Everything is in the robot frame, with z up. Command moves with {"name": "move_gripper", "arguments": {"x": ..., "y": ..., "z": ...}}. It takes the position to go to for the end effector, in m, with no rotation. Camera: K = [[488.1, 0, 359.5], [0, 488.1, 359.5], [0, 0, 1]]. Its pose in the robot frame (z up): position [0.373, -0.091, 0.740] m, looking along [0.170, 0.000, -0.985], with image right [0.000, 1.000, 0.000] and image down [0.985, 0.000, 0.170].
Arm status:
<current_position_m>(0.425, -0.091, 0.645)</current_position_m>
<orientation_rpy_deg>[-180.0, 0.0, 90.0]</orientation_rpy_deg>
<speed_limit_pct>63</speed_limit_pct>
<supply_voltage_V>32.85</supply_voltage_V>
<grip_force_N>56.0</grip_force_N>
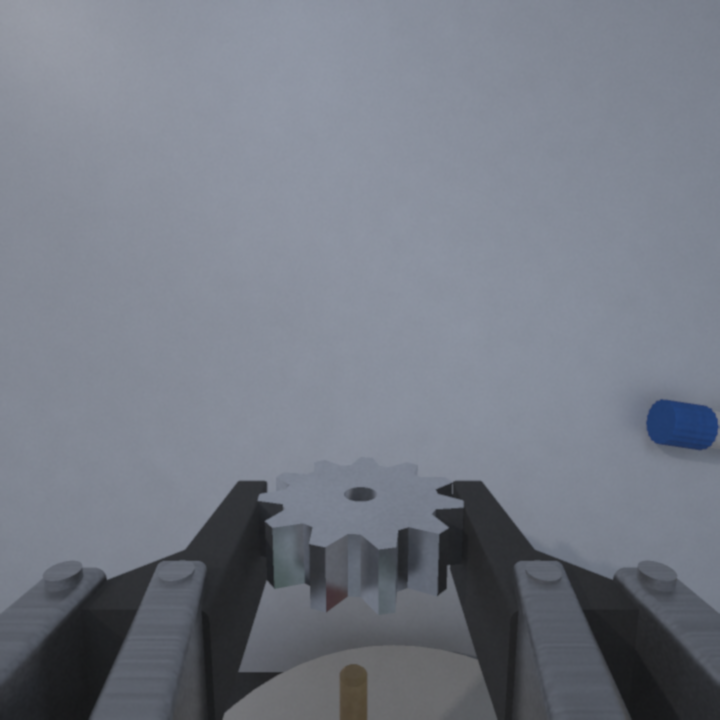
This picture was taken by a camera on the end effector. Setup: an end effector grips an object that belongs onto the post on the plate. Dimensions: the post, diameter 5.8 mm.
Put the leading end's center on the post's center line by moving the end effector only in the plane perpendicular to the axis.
{"name": "move_gripper", "arguments": {"x": 0.425, "y": -0.092, "z": 0.647}}
